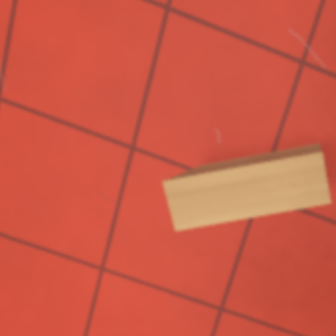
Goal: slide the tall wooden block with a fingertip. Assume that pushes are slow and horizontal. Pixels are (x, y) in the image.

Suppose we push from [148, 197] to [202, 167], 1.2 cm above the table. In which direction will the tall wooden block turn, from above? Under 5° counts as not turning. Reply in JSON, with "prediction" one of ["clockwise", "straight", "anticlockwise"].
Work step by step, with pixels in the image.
In the image, it goes mostly right.
The center of mass is at [256, 181]. Projected to the push's height, it's at [261, 176].
The push's line passes above the center of mass.
Pushing right, above the center of mass, turns it clockwise.
Answer: {"prediction": "clockwise"}
